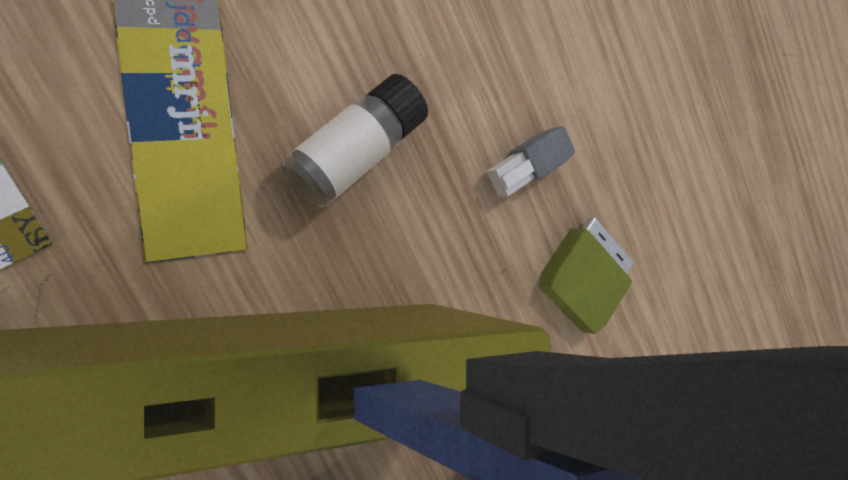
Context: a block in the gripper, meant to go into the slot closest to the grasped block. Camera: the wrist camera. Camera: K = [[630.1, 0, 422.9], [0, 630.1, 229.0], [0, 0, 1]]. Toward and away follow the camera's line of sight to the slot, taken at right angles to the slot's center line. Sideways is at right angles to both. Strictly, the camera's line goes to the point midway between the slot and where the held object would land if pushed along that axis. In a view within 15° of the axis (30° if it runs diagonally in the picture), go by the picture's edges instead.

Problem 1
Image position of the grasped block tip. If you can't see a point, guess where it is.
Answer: [387, 399]

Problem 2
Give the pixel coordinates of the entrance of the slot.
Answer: [359, 394]

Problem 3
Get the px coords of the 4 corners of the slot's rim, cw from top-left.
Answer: [319, 378], [396, 369], [396, 409], [319, 420]

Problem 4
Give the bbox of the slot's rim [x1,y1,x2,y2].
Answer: [319, 369, 396, 420]

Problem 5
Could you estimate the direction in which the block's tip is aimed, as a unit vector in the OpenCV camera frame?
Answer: [-0.46, 0.08, 0.88]

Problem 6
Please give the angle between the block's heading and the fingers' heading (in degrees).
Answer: 4°

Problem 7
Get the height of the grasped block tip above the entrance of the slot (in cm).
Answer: 0.3 cm

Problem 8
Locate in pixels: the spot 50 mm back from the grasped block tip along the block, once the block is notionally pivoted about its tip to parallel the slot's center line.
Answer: [503, 465]

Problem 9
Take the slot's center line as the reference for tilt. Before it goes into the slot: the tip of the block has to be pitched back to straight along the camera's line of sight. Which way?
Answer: Toward the lens

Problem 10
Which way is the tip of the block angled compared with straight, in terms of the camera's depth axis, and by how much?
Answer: Away from the camera, 3°

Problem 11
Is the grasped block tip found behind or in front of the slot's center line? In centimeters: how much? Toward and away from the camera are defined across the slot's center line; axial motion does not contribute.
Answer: Behind, 0.6 cm

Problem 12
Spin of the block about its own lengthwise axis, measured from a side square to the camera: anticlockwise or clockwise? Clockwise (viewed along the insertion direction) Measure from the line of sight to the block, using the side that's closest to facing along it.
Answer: Anticlockwise

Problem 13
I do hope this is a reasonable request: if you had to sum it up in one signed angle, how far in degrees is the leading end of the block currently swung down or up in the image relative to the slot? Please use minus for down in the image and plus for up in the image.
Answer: -4°
